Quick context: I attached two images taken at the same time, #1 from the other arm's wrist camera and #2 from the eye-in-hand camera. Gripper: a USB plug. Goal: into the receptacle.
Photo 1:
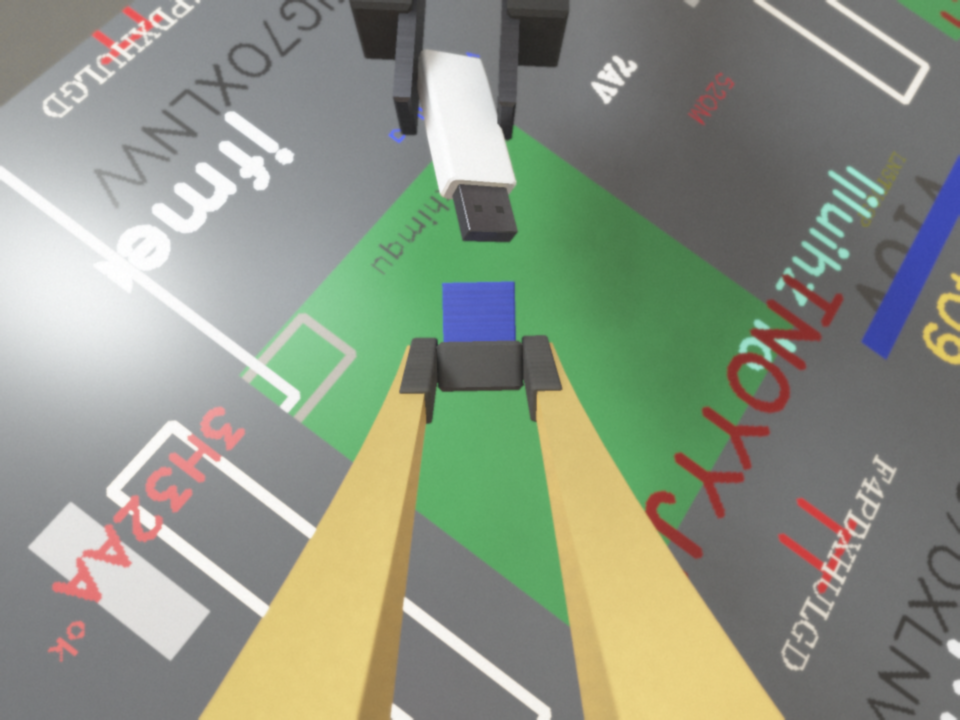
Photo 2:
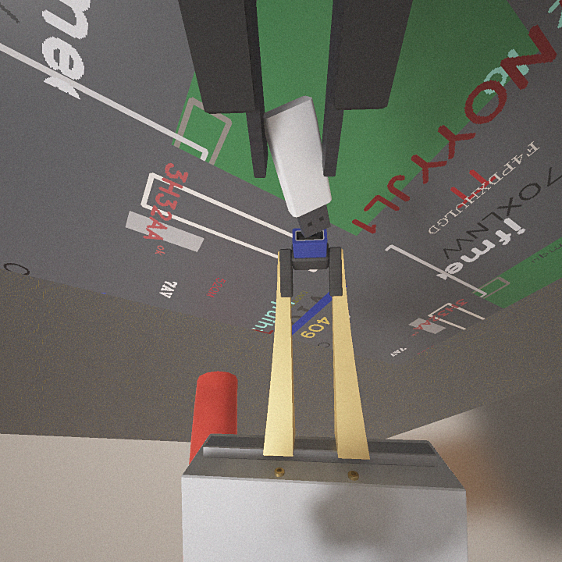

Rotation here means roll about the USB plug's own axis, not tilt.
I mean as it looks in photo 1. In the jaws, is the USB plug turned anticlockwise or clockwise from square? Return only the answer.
Clockwise
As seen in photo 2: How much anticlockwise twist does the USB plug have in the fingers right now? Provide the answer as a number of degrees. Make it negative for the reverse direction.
22
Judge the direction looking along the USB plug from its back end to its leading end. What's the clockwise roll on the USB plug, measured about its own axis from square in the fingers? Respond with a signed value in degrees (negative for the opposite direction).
-22
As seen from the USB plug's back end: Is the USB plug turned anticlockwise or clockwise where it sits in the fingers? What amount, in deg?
22 deg anticlockwise
